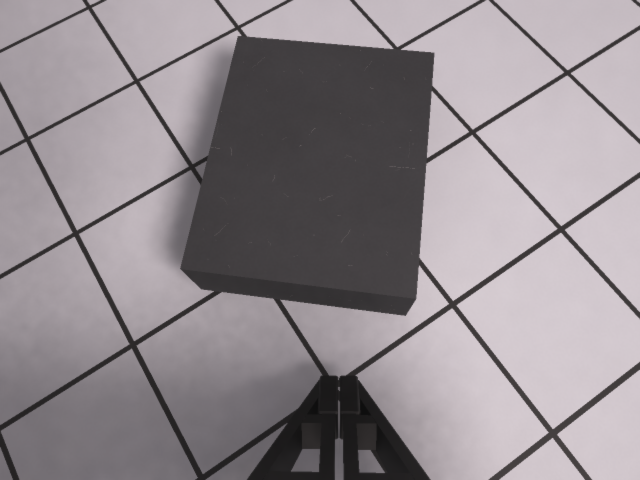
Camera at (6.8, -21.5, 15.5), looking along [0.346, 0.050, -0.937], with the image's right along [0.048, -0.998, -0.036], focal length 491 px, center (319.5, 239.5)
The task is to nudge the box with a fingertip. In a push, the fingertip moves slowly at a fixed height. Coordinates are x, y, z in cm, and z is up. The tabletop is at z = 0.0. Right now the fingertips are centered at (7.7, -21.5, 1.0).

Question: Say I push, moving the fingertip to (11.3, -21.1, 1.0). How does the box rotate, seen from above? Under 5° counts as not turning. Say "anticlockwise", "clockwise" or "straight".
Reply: straight
